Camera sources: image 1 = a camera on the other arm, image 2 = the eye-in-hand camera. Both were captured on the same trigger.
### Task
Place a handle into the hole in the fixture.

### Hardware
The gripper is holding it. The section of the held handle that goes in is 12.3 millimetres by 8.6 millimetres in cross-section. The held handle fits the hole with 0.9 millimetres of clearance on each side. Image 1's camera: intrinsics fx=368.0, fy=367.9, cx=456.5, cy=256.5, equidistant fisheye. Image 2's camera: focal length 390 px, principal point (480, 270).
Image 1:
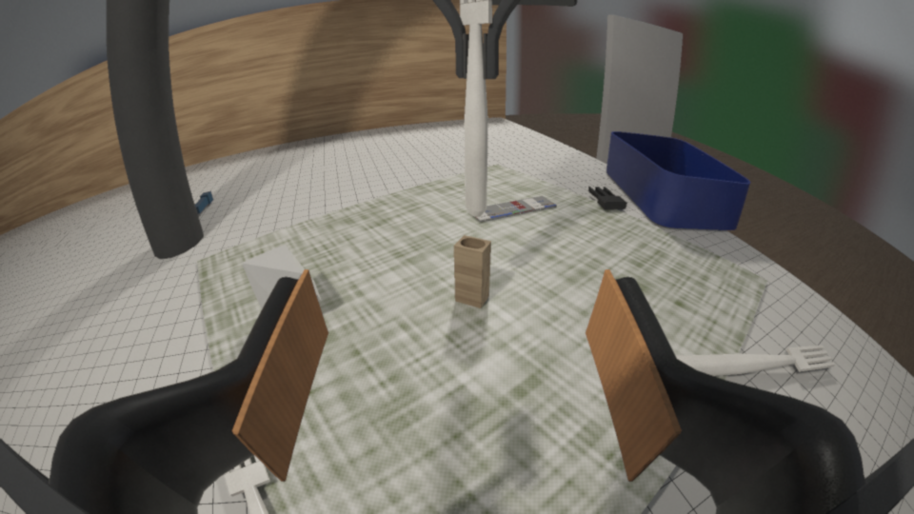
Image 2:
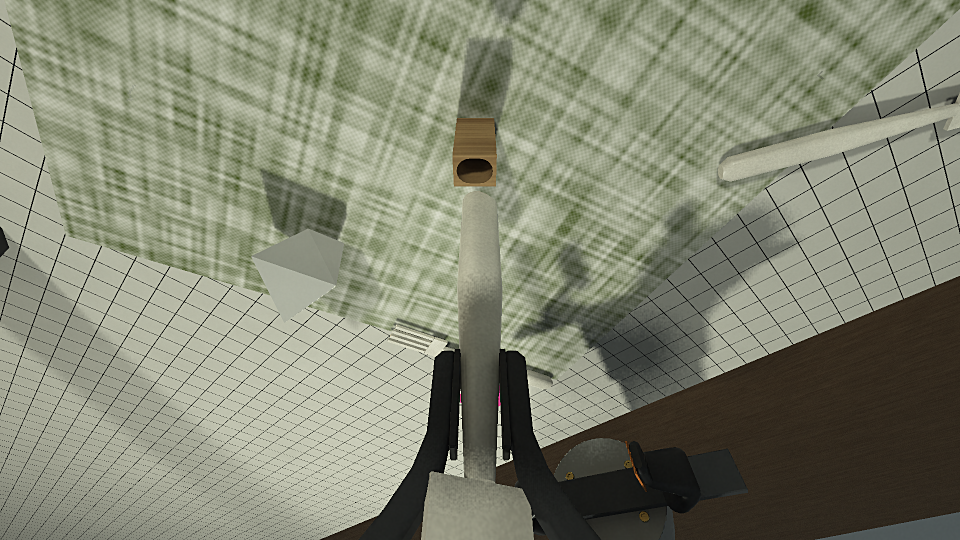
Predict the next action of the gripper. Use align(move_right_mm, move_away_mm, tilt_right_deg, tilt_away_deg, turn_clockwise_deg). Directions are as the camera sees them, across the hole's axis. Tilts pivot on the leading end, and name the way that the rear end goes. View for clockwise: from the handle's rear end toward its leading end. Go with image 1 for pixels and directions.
align(-1.4, 1.8, 0, 0, -26)
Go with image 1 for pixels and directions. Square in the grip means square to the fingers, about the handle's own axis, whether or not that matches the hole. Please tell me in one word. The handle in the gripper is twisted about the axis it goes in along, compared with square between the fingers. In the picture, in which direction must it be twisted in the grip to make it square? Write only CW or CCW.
CCW
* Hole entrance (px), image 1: (472, 243)
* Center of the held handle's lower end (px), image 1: (475, 213)
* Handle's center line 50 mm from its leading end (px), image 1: (476, 117)
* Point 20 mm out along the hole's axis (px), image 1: (472, 209)
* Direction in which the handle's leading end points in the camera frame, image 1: [0.02, 0.85, 0.53]
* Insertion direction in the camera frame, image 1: [0.02, 0.85, 0.53]
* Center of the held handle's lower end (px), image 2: (479, 198)
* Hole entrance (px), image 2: (474, 171)
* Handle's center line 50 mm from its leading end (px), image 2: (479, 299)
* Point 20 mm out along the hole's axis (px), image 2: (474, 198)
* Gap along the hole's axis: 18.5 mm
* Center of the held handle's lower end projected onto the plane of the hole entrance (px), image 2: (479, 173)
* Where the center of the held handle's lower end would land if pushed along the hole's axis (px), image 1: (475, 244)
